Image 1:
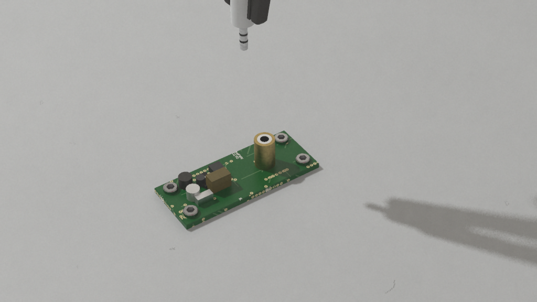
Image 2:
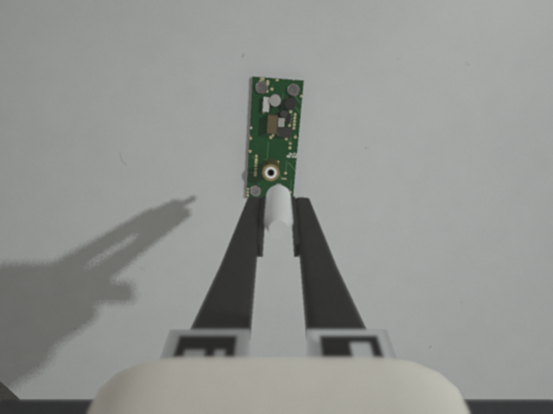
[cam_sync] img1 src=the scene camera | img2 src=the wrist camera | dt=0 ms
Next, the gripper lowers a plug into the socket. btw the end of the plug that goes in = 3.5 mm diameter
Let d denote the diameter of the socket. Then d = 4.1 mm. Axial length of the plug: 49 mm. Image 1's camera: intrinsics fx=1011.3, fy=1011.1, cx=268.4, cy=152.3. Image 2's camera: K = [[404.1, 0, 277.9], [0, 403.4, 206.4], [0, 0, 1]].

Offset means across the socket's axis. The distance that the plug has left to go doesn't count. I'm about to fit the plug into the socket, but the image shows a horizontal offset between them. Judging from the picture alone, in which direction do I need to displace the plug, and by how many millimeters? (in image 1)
Right, 7.9 mm.
